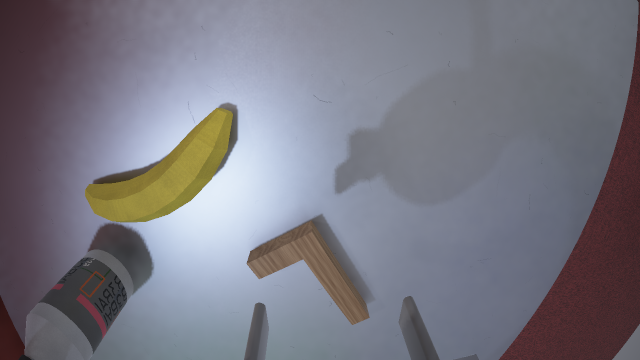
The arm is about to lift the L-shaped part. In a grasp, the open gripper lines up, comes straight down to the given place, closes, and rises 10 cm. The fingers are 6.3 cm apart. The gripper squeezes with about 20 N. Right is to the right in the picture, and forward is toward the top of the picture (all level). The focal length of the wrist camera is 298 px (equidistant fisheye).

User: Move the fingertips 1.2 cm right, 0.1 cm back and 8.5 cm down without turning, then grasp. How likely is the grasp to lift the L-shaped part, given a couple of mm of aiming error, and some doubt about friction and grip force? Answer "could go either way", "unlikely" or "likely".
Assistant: unlikely

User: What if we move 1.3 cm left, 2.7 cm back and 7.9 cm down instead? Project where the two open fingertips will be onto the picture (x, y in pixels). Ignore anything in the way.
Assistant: (264, 266) and (349, 264)

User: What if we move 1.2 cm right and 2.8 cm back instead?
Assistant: (295, 352) and (413, 343)

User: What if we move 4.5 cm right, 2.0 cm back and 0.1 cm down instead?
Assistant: (359, 339) and (468, 324)

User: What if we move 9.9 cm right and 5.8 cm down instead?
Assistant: (428, 245) and (503, 237)

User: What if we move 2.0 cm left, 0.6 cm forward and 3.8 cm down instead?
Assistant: (238, 260) and (349, 259)

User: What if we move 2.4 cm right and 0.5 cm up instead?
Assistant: (318, 323) and (448, 310)
